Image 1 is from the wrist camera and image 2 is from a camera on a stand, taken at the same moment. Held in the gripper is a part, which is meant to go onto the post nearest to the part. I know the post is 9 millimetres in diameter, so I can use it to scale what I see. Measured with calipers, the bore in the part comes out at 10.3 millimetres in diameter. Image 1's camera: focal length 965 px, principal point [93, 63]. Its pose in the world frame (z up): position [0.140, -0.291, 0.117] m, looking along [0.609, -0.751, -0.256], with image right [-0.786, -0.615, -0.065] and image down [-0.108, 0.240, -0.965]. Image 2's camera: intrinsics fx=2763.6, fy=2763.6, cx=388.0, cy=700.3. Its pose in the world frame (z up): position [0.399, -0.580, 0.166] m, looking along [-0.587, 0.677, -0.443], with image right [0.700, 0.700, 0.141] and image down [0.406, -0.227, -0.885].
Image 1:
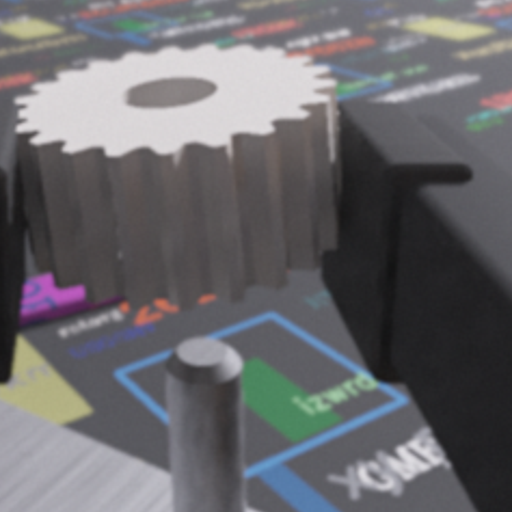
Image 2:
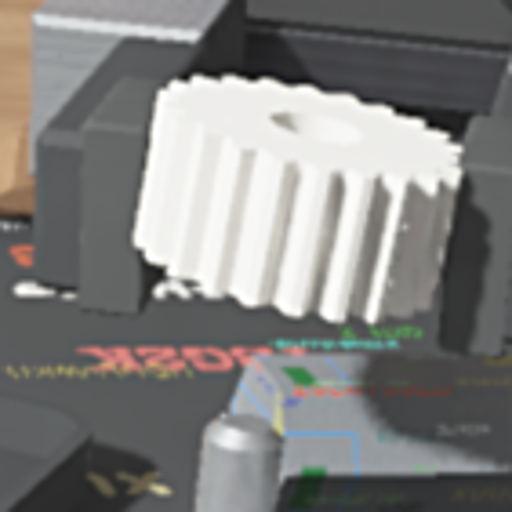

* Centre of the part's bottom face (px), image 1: [184, 227]
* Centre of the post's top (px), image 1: [202, 351]
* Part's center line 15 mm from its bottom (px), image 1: [169, 97]
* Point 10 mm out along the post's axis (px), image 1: [199, 273]
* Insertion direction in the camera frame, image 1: [0.07, 0.96, 0.26]
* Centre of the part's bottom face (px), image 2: [286, 264]
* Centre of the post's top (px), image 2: [246, 423]
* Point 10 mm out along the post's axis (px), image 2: [257, 338]
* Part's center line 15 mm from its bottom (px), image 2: [314, 132]
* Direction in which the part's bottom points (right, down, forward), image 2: [-0.21, 0.88, 0.43]
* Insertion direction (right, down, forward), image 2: [-0.14, 0.89, 0.44]
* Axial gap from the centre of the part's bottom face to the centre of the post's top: 17.6 mm
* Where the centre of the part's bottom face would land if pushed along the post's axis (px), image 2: [267, 413]
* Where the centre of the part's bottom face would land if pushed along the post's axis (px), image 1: [191, 370]

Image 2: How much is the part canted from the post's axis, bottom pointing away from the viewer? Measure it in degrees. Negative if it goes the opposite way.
-1

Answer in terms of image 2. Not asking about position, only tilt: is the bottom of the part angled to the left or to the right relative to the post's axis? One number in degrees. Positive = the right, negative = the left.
-4

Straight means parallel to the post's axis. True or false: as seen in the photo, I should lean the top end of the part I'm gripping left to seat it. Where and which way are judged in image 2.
True

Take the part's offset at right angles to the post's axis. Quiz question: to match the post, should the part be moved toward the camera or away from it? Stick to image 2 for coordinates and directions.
Toward it

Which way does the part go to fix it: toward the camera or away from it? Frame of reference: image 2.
Toward the camera, 3.7 mm.

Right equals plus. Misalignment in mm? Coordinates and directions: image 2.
2.2 mm

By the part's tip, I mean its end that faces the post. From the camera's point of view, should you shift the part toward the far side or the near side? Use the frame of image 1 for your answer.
The far side

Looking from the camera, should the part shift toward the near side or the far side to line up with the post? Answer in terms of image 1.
Far side

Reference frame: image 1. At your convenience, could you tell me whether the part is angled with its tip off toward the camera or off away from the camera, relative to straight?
Away
